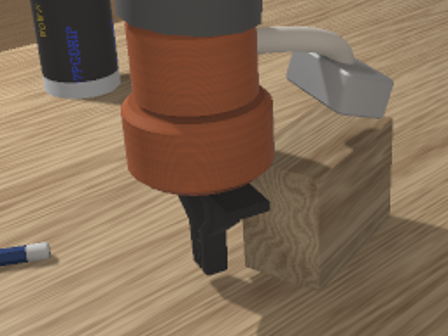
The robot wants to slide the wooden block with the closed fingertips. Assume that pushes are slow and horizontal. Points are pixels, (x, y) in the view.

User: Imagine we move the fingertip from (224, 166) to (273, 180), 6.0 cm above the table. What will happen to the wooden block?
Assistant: It slides, and turns counterclockwise by about 25° (seen from above).

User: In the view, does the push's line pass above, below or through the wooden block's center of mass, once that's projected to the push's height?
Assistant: Below it

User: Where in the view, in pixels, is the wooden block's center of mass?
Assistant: (320, 190)
